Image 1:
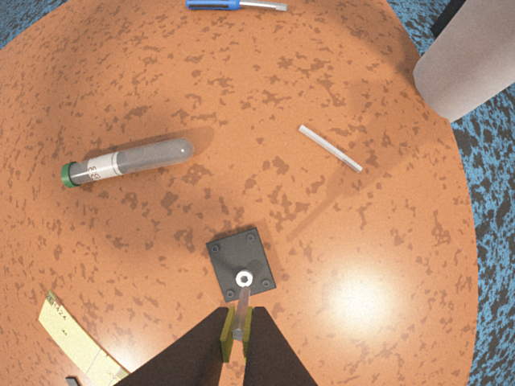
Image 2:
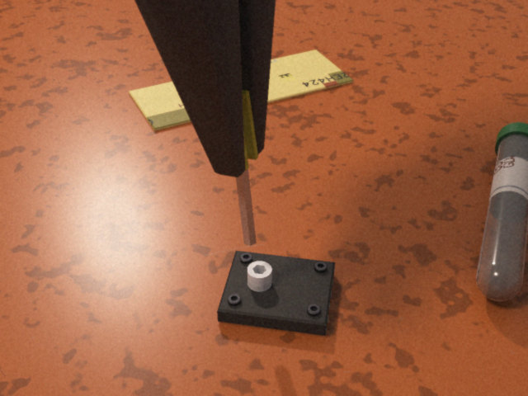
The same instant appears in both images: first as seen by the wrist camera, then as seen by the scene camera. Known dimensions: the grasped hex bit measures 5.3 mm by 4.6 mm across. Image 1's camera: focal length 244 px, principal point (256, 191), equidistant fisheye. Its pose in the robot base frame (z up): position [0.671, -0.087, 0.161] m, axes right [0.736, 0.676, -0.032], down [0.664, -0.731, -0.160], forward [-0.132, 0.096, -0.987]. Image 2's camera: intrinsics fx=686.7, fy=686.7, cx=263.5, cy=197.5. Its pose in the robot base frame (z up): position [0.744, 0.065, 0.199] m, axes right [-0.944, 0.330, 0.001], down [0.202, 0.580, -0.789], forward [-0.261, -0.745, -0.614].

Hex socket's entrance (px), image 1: (244, 279)
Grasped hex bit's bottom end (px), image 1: (245, 289)
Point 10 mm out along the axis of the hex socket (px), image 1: (242, 282)
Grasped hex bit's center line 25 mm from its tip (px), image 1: (243, 306)
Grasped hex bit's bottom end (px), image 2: (250, 241)
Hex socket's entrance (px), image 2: (259, 269)
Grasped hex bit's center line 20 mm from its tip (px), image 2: (245, 199)
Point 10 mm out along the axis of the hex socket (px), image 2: (259, 250)
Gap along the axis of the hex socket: 14.7 mm
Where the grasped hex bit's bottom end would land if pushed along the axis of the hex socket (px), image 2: (250, 270)
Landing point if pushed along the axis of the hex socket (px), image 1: (247, 283)
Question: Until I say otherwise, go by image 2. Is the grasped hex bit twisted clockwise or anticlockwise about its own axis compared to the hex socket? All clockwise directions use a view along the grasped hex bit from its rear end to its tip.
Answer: Clockwise
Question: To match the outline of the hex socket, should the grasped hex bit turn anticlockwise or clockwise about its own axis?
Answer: Anticlockwise
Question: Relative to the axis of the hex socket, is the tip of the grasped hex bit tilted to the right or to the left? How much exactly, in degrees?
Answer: Right, 4°
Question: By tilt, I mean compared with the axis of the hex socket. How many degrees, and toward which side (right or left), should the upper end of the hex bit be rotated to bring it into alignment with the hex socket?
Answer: 4° to the right
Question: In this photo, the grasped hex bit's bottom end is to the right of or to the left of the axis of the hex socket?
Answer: Left
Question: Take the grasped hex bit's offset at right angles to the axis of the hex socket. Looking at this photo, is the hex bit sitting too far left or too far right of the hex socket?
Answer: It's sitting too far left.
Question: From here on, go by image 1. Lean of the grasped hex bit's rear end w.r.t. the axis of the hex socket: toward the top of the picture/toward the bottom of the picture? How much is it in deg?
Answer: Down, 4°
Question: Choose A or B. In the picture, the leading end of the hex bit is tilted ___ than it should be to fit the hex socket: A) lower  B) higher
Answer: B
